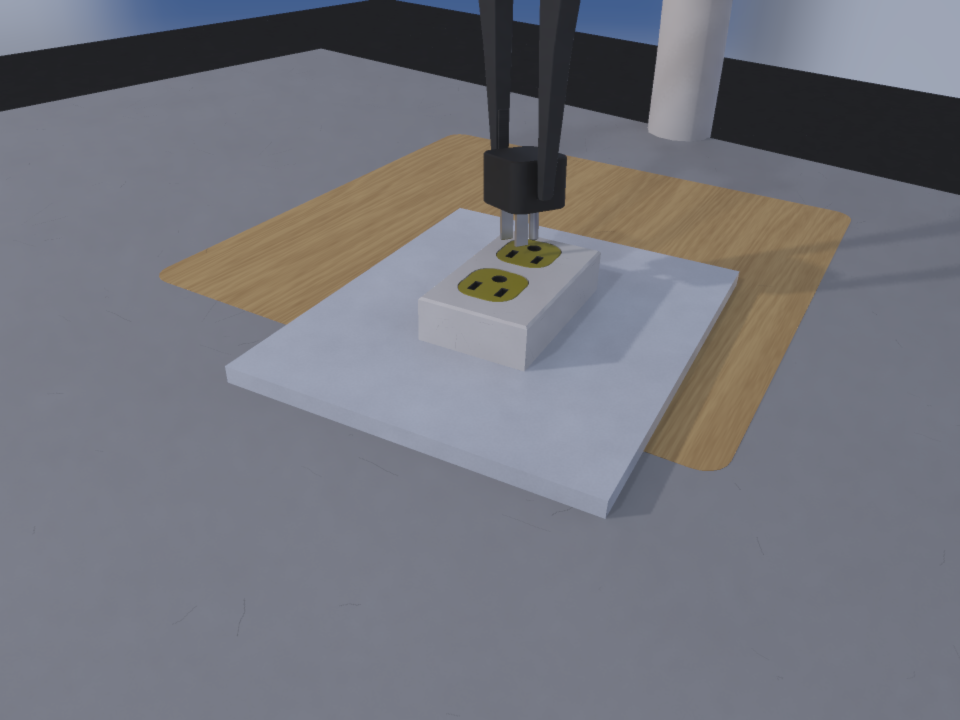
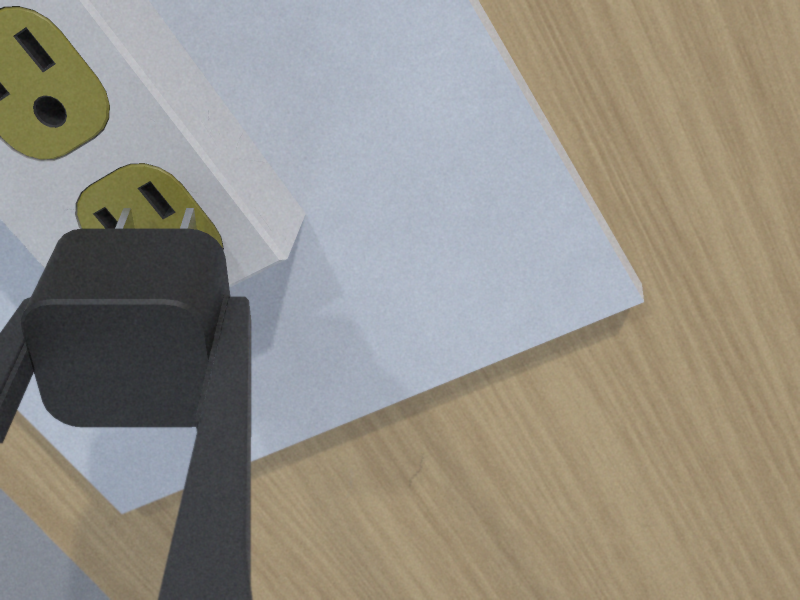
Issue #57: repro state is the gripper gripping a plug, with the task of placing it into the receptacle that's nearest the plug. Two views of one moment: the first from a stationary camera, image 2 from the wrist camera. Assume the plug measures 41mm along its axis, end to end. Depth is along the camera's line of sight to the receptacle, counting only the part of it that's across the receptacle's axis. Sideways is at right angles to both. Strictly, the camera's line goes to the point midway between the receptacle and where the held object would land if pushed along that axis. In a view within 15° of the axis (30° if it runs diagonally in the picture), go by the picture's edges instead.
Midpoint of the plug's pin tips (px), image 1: (522, 241)
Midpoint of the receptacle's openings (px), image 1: (529, 252)
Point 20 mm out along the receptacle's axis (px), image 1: (531, 212)
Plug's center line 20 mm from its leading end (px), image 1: (523, 198)
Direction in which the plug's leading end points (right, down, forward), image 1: [0.00, 0.91, 0.42]
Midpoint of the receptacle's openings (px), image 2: (149, 231)
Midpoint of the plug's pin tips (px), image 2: (164, 241)
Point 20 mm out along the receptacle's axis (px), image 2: (116, 283)
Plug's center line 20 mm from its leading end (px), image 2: (145, 298)
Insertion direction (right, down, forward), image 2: [0.12, -0.56, 0.82]
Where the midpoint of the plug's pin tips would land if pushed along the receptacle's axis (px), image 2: (171, 230)
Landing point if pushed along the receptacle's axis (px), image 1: (522, 249)

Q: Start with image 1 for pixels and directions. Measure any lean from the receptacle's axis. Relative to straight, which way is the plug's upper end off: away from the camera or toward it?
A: Its upper end is off away from the camera.

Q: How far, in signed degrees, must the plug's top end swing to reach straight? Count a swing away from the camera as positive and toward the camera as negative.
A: -7°

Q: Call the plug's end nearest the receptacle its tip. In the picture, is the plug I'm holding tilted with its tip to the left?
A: No

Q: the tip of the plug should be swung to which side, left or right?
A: left

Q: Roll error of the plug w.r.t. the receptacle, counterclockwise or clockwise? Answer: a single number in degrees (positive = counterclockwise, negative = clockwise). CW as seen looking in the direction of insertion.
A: -32

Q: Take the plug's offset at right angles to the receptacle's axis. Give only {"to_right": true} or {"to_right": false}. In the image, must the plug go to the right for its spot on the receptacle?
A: {"to_right": true}

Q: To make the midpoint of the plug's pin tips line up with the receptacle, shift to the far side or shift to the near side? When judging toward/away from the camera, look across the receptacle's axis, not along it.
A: Near side
